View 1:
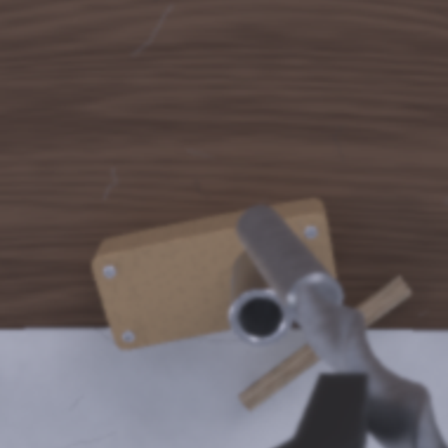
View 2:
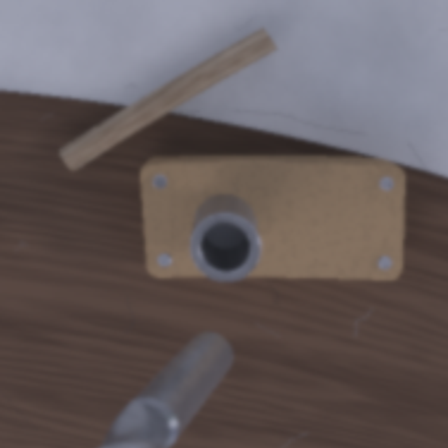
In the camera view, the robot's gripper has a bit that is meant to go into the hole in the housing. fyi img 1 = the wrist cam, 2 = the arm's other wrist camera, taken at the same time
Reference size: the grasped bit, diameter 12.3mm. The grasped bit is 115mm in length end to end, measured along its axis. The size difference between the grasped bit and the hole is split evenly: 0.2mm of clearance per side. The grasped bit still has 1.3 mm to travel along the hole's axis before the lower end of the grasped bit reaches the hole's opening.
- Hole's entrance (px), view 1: (260, 319)
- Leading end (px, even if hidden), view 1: (258, 226)
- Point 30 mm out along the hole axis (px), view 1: (262, 372)
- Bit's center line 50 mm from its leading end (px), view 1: (314, 299)
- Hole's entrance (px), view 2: (225, 248)
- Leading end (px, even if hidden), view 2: (211, 353)
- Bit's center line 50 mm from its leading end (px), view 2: (150, 424)
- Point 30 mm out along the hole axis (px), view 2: (226, 277)
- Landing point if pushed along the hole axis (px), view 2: (211, 351)
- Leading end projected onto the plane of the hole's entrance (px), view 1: (258, 224)
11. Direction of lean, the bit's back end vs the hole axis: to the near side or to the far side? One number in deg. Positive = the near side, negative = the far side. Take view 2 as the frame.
1
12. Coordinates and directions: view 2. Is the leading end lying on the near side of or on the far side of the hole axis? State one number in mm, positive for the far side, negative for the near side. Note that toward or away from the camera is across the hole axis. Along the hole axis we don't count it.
28
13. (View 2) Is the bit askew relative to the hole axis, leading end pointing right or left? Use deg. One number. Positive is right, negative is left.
14
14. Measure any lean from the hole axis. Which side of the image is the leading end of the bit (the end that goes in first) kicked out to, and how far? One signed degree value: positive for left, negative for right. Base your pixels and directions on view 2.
-14°
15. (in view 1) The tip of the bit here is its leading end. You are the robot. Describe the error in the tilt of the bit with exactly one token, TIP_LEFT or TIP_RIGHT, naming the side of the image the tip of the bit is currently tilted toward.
TIP_LEFT
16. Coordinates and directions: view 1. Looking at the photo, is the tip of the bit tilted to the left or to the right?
To the left.
